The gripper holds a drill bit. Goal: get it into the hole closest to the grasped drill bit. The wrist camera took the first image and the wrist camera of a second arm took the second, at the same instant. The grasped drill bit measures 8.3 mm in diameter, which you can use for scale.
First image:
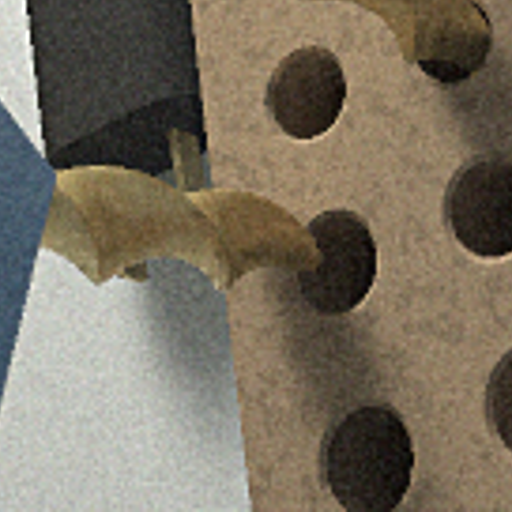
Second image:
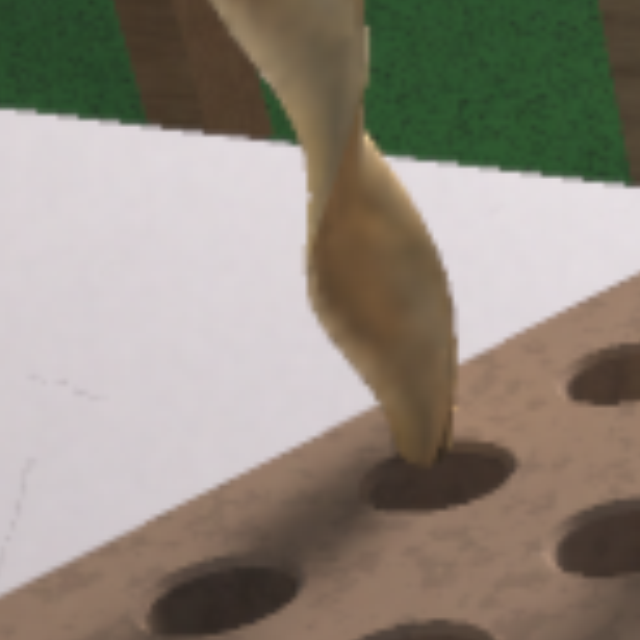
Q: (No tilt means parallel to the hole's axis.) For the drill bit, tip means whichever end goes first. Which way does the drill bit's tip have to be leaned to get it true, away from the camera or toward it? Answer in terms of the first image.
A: Toward
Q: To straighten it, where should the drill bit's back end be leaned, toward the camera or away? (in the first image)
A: It should be leaned away from the camera.
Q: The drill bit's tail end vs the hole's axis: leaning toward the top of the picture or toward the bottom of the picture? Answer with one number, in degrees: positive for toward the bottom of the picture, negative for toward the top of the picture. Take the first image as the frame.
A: 4
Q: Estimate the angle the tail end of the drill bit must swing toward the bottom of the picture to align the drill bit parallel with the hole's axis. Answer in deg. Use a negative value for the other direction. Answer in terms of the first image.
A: -4
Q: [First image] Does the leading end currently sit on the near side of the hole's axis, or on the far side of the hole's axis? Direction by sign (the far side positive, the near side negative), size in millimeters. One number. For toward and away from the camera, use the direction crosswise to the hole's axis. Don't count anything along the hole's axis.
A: 5.4
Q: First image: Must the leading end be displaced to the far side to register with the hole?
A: No
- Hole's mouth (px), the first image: [334, 263]
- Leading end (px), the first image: [284, 246]
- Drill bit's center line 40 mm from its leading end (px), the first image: [55, 219]
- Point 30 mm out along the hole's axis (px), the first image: [156, 211]
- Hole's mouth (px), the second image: [437, 475]
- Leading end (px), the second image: [423, 432]
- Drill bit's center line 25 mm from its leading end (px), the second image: [311, 71]
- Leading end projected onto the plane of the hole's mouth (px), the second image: [425, 441]
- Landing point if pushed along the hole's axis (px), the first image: [287, 247]
